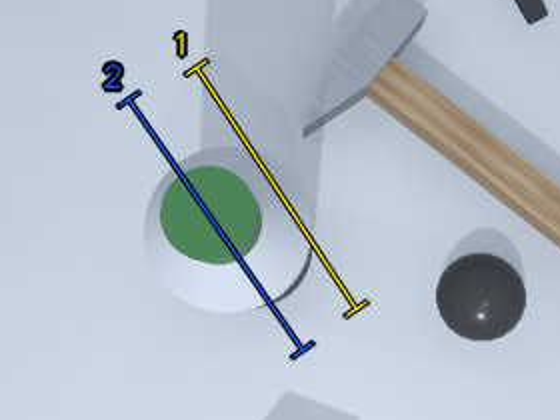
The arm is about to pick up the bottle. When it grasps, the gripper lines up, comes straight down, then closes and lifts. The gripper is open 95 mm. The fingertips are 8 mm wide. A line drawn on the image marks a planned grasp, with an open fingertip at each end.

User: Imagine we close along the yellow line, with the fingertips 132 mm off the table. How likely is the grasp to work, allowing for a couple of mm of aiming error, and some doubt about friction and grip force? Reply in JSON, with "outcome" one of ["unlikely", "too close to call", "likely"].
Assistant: {"outcome": "unlikely"}
